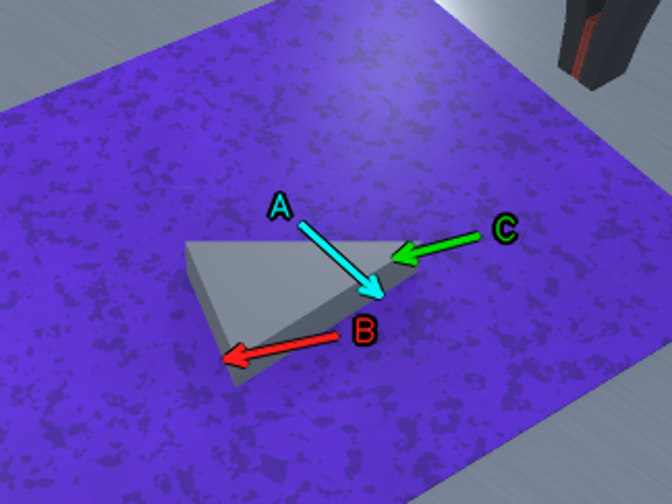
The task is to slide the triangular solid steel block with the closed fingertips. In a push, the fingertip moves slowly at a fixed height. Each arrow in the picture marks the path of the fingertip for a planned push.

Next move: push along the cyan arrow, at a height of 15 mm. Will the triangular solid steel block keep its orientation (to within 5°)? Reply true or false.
false
